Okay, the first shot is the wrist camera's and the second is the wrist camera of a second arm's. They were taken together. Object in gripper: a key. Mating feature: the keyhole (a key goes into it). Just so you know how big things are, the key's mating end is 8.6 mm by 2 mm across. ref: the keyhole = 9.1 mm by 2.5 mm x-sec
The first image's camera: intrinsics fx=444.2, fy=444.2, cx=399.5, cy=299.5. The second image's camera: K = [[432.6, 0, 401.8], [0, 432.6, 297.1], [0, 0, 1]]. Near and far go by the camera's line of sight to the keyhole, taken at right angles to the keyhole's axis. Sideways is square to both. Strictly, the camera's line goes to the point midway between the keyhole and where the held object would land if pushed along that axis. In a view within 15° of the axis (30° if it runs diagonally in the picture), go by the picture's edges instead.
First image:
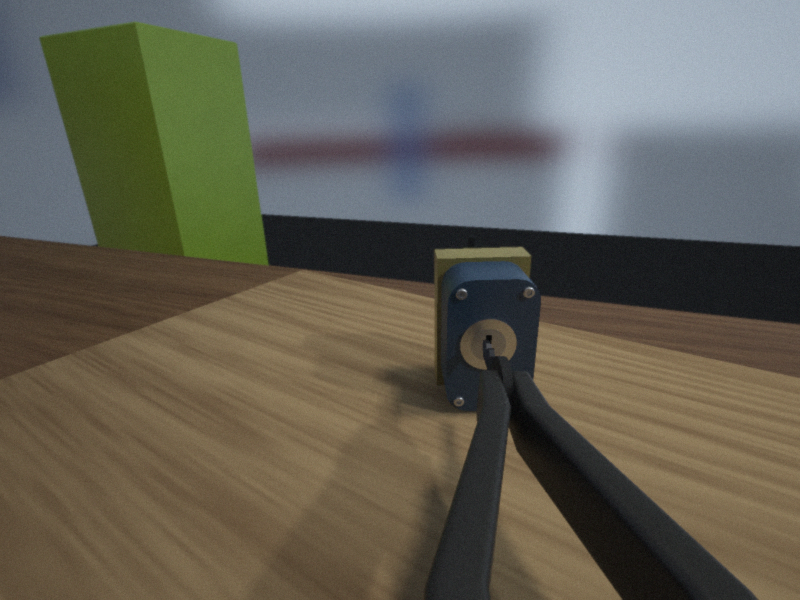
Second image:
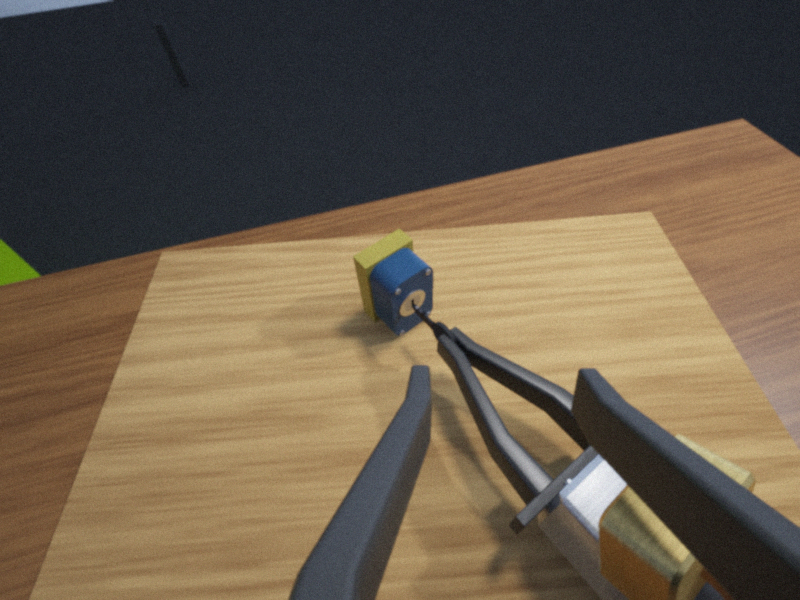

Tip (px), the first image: (485, 343)
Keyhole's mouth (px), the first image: (488, 345)
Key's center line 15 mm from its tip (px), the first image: (491, 361)
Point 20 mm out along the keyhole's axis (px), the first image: (498, 370)
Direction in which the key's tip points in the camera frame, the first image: [0.02, -0.37, 0.93]
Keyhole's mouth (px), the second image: (412, 303)
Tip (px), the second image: (413, 305)
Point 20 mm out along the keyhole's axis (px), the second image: (431, 320)
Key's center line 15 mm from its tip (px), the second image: (427, 319)
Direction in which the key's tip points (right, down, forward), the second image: [-0.60, -0.61, 0.51]
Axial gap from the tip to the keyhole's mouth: 3.6 mm
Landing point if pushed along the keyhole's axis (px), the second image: (410, 302)
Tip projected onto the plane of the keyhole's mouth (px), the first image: (483, 339)
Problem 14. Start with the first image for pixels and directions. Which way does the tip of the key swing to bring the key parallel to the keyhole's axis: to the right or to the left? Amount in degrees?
2 degrees left
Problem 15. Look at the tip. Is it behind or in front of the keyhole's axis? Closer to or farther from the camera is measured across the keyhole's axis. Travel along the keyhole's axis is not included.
In front
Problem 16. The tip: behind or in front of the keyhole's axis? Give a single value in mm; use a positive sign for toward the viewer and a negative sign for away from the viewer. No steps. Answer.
3.4
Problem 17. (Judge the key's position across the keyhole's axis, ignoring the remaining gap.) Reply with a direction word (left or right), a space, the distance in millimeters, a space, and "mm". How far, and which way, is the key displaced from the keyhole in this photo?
left 0.9 mm
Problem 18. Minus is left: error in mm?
-0.9 mm
